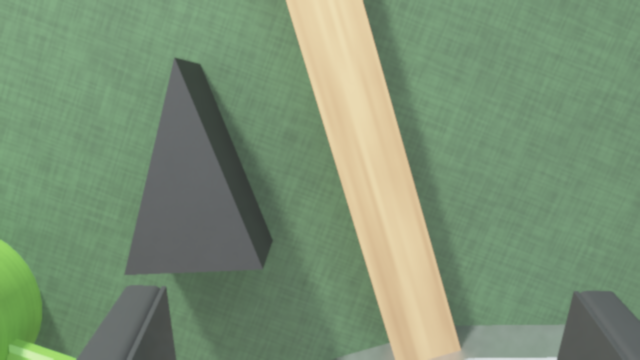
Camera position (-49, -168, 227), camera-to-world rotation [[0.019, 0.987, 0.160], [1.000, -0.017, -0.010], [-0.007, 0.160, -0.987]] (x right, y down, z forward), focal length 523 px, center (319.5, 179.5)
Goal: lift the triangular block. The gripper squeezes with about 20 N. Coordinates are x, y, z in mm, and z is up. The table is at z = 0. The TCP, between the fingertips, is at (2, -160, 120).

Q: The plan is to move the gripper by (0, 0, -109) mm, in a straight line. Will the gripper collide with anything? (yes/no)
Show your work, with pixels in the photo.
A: Path of the gripper's tip: (367, 330) to (346, 216)
Height above the table: 120 mm to 11 mm
After 77 mm, a finger hits the triangular block at (232, 260).
Answer: yes

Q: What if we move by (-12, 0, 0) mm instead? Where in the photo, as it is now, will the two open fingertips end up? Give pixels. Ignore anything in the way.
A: (168, 276) and (565, 280)

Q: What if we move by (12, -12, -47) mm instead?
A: (178, 298) and (452, 301)

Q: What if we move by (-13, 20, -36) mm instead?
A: (276, 226) and (578, 229)
